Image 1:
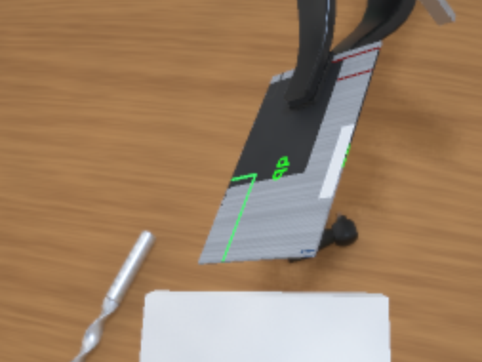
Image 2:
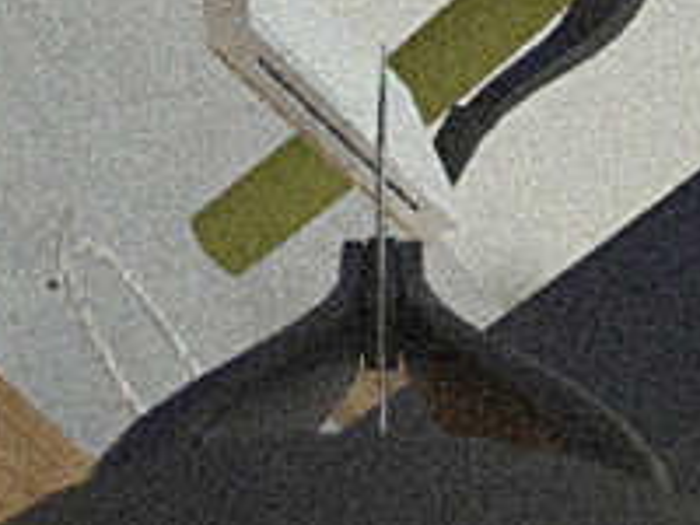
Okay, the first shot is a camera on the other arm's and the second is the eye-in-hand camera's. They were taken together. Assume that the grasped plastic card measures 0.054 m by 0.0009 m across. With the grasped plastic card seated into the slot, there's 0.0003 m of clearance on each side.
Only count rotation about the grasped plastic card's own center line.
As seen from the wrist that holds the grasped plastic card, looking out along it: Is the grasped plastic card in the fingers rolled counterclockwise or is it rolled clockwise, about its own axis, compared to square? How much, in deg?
0°
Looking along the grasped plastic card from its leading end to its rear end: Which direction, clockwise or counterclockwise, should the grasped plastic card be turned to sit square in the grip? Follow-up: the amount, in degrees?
0°
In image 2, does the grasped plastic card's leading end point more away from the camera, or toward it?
away
